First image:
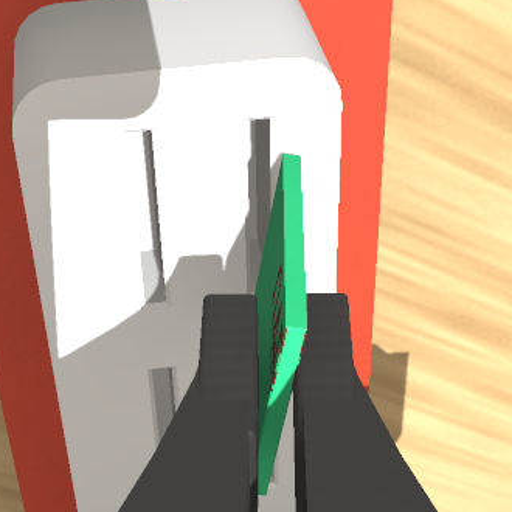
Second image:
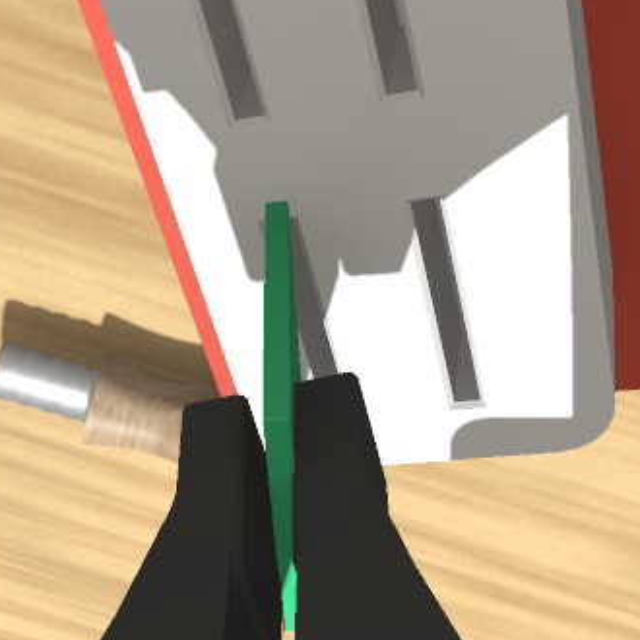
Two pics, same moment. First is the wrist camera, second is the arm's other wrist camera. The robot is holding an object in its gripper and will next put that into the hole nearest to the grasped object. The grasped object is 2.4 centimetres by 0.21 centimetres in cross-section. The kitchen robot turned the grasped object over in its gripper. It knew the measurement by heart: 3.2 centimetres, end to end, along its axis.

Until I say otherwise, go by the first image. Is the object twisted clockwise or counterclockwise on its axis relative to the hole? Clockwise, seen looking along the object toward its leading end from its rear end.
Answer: clockwise
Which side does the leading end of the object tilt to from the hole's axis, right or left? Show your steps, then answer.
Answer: Leading end at (274, 237)
30 mm back along its center line: (275, 404)
If it were straight, that would be at (322, 396)
The difference has a component of 47.3 px left
At about 9.7 px/mm, that's 47.3 / 9.7 = 4.9 mm
Its rear end leans asin(4.9 / 30) = 9° that way, so its leading end points right
=> right
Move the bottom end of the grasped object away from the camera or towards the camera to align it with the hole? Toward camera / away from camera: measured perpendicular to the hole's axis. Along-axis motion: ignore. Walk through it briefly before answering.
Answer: The first image: leading end at (274, 237), hole at (260, 212)
The second image: leading end at (285, 307), hole at (309, 325)
Let g be the gap along the axis, d the offset away from the first image's camera, and s the offset to the right in the first image
s ≈ 0.8 mm
In the first image it looks 3.4 mm out along the axis: 0.55 g + 0.84 d = 3.4
In the second image it looks -1.2 mm out along the axis: 0.64 g - 0.62 d + 0.45 s = -1.2
Solving: g = 0.9 mm, d = 3.5 mm
=> towards
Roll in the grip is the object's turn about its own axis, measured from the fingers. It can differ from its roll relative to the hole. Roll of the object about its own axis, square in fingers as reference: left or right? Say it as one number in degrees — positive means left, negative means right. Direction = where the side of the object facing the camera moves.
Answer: -10
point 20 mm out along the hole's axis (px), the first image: (289, 310)
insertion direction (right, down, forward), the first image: [-0.11, -0.63, 0.77]
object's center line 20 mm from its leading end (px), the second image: (286, 438)
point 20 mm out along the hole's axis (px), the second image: (278, 464)
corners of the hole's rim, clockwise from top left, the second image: (265, 225), (292, 221), (348, 415), (323, 417)
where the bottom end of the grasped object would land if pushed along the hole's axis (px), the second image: (286, 301)
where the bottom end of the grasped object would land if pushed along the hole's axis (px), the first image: (273, 233)
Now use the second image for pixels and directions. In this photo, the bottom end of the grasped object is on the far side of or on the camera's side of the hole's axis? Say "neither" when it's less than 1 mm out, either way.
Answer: camera's side
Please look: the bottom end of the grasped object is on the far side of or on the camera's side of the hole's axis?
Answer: camera's side
